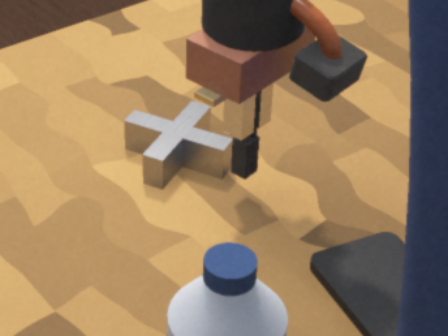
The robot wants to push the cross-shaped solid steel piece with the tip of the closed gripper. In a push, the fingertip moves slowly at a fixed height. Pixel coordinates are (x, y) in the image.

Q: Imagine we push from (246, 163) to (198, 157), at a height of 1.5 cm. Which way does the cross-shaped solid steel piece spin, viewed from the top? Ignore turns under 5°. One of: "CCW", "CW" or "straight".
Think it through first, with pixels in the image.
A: In the image, it goes mostly left.
The center of mass is at (177, 144).
The push's line passes below the center of mass.
Pushing left, below the center of mass, turns it clockwise.
Answer: CW
